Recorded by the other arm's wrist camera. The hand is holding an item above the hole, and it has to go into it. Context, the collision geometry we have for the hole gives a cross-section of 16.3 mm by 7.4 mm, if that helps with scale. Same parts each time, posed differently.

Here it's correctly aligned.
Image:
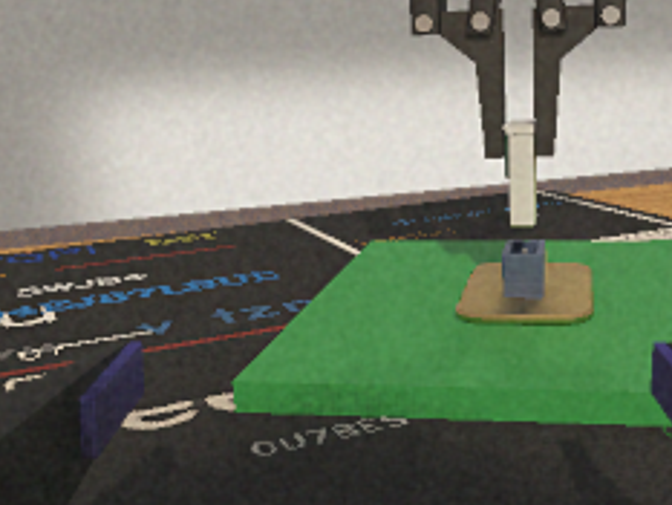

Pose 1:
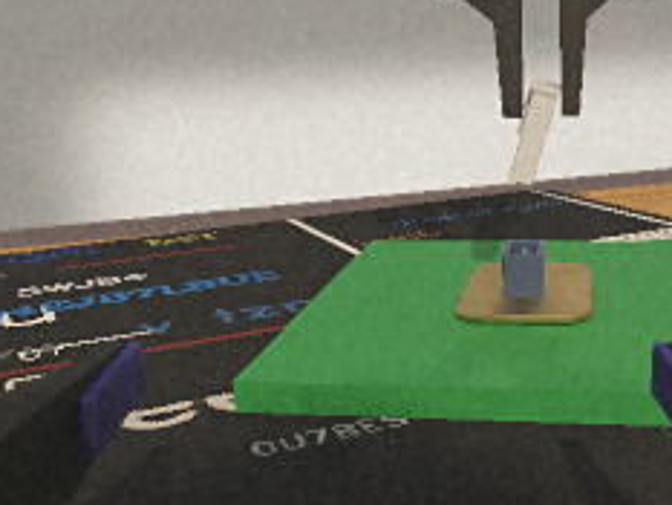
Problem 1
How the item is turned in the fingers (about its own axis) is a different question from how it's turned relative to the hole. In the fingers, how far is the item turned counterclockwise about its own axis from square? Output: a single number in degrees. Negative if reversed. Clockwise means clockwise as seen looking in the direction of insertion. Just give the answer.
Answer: +0.1
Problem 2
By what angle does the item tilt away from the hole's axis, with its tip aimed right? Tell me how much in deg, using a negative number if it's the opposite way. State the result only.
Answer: -16.7
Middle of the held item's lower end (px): (521, 179)
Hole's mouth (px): (524, 246)
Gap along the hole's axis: 18.6 mm

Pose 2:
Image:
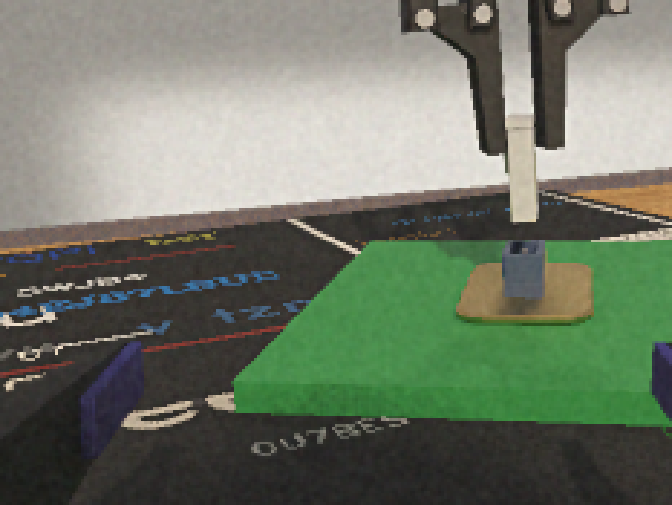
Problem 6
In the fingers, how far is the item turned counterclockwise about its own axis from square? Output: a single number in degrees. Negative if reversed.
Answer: -18.4
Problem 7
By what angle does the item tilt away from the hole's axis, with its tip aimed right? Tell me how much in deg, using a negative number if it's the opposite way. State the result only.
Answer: +2.2
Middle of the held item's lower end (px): (525, 217)
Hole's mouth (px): (524, 246)
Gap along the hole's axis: 9.4 mm

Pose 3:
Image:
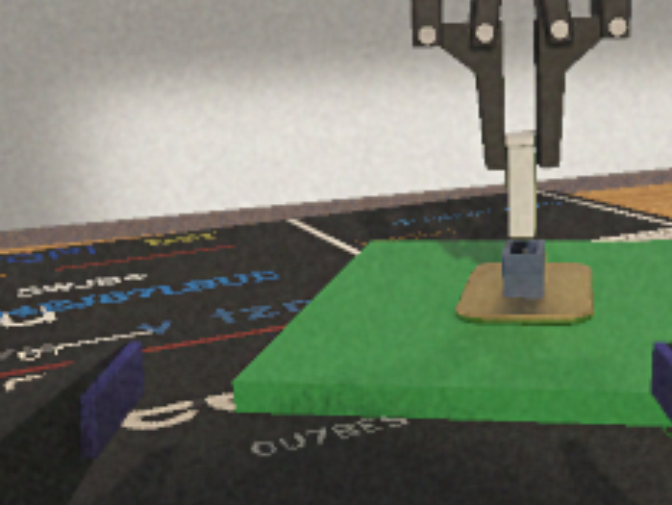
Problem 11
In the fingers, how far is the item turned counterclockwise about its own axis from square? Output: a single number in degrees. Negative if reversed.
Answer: -10.0
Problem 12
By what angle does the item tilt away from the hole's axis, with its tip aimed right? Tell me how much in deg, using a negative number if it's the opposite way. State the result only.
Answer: -0.3
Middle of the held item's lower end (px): (523, 232)
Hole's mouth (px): (524, 246)
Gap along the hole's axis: 4.3 mm

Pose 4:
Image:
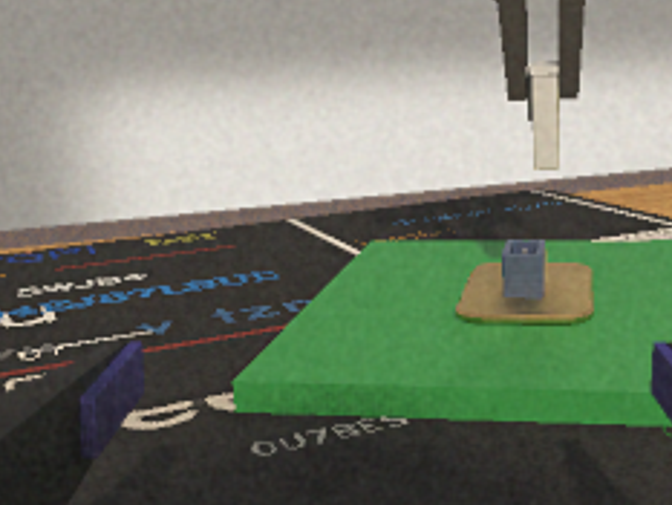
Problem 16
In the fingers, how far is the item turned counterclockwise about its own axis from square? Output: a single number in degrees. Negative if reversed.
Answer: 0.0
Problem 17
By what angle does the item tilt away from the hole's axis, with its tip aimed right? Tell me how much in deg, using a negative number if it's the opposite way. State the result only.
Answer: +0.3
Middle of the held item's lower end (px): (547, 164)
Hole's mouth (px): (524, 246)
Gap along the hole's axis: 23.2 mm
